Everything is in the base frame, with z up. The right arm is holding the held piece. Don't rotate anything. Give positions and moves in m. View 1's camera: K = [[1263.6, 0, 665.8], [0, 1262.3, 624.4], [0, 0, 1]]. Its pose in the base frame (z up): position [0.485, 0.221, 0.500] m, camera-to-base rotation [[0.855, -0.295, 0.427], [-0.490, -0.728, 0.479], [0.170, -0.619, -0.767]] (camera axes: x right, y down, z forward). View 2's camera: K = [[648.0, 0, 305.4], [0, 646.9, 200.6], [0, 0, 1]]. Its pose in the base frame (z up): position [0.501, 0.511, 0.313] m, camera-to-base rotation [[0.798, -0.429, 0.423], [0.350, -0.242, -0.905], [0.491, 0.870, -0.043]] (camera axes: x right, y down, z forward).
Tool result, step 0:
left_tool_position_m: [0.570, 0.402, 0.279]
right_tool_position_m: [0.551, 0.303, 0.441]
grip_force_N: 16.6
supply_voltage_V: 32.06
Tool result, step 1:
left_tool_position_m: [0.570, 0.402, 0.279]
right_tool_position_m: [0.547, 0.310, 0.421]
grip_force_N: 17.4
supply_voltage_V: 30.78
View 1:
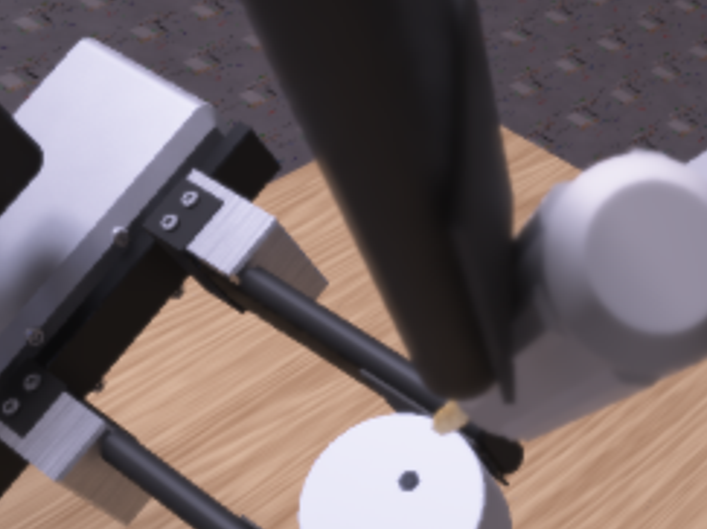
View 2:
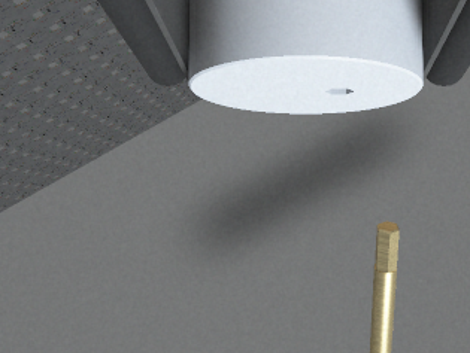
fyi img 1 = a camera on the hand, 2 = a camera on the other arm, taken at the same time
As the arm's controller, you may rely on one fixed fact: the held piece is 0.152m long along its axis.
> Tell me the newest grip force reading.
17.4 N
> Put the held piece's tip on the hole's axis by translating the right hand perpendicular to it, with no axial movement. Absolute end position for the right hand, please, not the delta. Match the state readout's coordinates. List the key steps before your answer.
Now at [0.547, 0.310, 0.421]
Move by [-0.013, 0.008, -0.005]
x: 0.547 - 0.013 = 0.534
y: 0.310 + 0.008 = 0.318
z: 0.421 - 0.005 = 0.416
Answer: [0.534, 0.318, 0.416]
